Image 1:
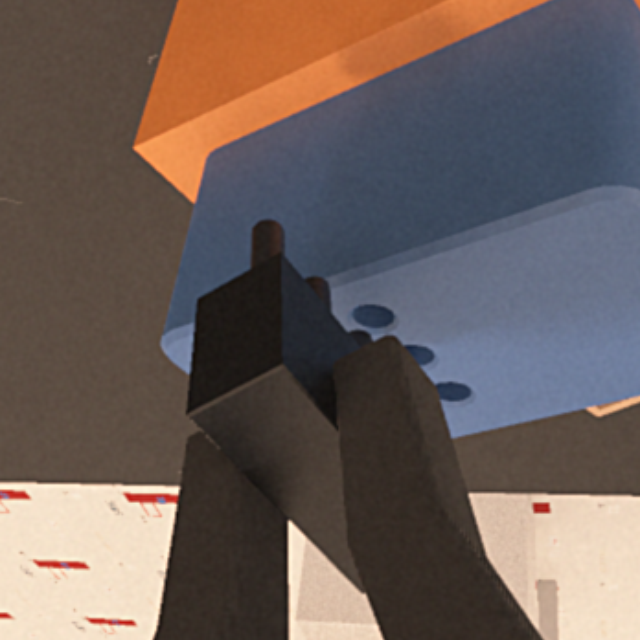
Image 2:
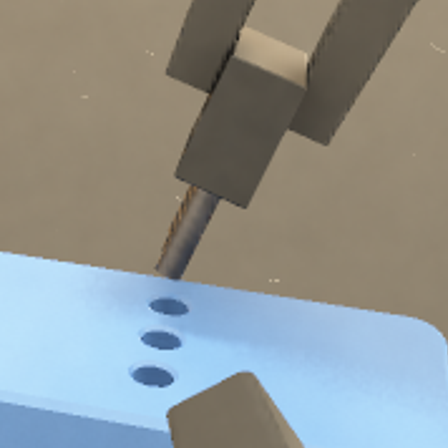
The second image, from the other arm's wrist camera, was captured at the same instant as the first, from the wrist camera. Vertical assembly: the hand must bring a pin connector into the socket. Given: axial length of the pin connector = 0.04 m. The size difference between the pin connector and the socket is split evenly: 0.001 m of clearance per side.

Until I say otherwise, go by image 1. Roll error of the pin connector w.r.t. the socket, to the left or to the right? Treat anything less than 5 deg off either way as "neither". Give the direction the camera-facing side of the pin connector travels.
neither
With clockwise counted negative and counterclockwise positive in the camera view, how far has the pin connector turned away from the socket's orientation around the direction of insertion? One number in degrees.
-2°
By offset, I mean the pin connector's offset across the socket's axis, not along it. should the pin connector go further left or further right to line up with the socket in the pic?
further right
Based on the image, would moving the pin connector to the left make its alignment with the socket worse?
Yes
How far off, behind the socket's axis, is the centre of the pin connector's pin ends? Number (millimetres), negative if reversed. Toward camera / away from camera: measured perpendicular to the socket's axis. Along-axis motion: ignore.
-20
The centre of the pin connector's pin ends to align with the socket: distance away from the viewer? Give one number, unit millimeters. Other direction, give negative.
20
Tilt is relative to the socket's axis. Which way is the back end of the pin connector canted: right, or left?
It's canted right.
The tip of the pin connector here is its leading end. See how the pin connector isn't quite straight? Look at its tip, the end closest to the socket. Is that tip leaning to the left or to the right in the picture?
Left
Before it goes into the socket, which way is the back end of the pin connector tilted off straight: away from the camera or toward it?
The back end is tilted 17° toward the camera.
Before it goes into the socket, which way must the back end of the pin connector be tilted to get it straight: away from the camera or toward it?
The back end must be tilted 17° away from the camera.
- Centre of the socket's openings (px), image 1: (413, 358)
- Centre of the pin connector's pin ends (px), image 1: (314, 288)
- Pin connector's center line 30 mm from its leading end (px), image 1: (322, 432)
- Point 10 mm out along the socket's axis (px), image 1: (410, 412)
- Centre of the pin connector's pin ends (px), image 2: (173, 254)
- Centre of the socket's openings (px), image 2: (161, 337)
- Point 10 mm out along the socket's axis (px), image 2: (169, 284)
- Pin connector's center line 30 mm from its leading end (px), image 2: (247, 104)
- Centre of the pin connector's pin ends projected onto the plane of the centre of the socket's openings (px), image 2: (171, 268)
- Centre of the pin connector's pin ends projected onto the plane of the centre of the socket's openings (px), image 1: (316, 273)
